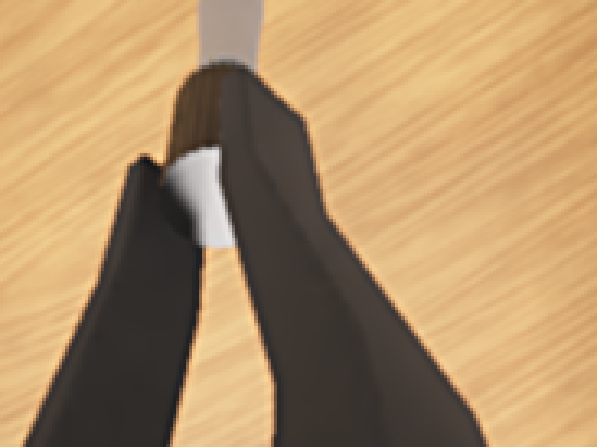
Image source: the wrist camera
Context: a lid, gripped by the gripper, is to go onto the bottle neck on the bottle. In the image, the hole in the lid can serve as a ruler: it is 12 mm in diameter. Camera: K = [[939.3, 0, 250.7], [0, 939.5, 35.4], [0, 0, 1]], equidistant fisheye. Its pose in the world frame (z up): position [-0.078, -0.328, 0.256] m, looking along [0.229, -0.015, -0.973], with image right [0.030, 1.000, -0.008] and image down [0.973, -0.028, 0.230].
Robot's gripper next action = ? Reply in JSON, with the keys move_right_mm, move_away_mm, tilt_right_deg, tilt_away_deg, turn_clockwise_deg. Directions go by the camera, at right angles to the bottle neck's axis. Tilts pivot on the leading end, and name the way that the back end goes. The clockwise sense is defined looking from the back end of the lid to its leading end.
{"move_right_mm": 0.2, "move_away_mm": 0.0, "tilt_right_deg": 0, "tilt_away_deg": 0, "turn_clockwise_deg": 0}

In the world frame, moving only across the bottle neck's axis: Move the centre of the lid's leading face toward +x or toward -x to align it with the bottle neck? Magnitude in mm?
0 mm

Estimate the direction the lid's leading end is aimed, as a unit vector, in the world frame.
[-0.17, 0.00, -0.98]

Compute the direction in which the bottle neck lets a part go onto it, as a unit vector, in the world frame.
[-0.18, 0.00, -0.98]

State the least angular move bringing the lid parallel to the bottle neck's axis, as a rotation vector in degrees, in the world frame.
[0, 0, 0]

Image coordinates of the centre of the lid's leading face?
(224, 107)

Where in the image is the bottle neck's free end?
(226, 86)

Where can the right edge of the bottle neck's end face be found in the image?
(258, 87)

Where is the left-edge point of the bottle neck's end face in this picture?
(194, 84)

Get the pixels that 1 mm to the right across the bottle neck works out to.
5.5

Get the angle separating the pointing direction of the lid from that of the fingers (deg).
0

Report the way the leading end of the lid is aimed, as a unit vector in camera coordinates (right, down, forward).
[0.01, -0.39, 0.92]

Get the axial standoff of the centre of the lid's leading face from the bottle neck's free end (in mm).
8

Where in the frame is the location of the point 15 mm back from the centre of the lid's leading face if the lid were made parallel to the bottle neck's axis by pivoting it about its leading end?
(221, 151)

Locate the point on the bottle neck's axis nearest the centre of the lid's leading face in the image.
(225, 107)

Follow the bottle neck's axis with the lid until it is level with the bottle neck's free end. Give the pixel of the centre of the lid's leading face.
(225, 85)
